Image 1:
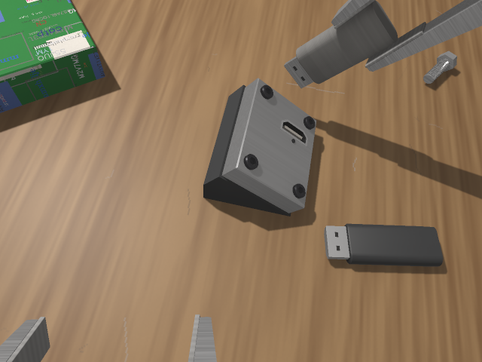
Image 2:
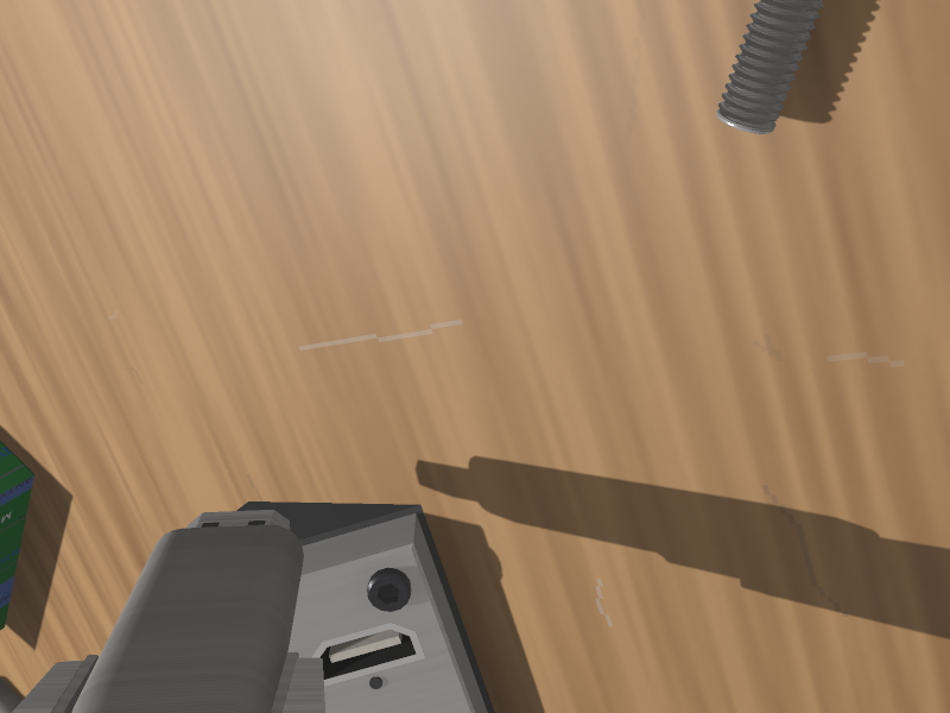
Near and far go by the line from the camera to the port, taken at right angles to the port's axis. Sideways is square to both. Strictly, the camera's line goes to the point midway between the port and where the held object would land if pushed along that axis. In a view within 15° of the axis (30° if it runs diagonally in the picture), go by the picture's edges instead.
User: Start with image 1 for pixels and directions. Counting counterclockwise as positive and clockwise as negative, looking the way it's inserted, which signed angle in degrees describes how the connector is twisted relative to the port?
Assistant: -16.9°
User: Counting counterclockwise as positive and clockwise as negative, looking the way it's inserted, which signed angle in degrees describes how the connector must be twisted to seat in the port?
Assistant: 16.9°
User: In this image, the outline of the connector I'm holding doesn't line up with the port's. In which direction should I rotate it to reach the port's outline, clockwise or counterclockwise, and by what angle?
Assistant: Counterclockwise, 16.9°.
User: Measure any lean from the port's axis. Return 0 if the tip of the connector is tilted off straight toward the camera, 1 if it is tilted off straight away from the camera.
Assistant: 0
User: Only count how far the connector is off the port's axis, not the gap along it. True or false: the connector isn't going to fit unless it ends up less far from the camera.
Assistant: True
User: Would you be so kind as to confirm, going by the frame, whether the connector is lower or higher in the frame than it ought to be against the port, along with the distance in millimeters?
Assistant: Higher, 22.6 mm
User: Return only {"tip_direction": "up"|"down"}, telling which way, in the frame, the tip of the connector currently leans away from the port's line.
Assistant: {"tip_direction": "up"}
